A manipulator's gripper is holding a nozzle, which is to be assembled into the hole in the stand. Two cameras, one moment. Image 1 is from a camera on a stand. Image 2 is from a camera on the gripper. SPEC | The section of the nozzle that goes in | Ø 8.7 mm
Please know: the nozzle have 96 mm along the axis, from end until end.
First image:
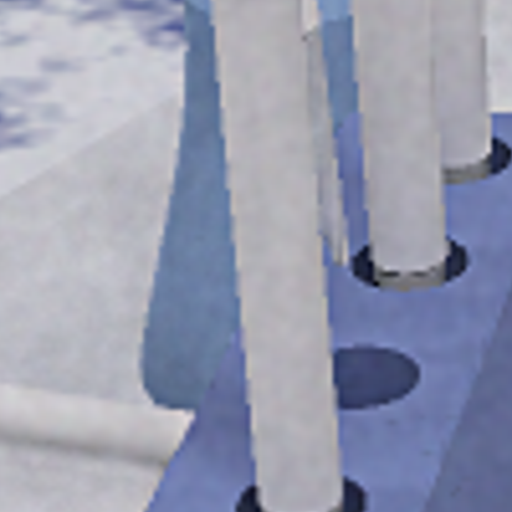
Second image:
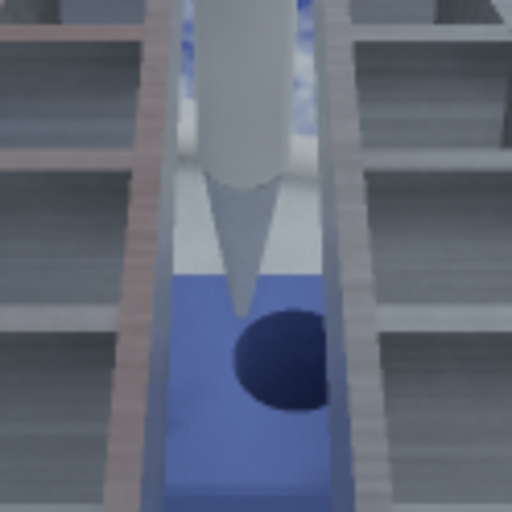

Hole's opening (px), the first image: x=358, y=377
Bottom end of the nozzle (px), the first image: x=342, y=261
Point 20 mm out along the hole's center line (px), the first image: x=346, y=225
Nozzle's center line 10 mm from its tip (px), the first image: x=322, y=186
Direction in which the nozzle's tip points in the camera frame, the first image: [0.26, 0.90, 0.36]
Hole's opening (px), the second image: x=294, y=359
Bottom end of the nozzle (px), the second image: x=241, y=310
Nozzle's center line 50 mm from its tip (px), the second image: x=245, y=26
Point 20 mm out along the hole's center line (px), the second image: x=297, y=243
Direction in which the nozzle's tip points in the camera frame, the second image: [-0.01, 0.72, 0.69]
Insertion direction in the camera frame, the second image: [0.00, 0.82, 0.57]
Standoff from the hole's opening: 11.8 mm
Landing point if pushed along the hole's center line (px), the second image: x=241, y=376
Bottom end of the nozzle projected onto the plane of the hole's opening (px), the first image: x=349, y=349
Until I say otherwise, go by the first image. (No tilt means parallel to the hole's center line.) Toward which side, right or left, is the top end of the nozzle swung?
left
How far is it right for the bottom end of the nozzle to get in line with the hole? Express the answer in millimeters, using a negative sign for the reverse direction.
0.8
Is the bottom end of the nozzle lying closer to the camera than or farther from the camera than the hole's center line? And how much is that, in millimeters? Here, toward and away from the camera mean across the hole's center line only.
Farther, 6.6 mm
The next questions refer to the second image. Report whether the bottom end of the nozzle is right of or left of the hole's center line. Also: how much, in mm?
Left, 6.1 mm
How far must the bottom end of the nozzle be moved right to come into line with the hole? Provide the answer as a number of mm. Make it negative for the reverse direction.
6.1
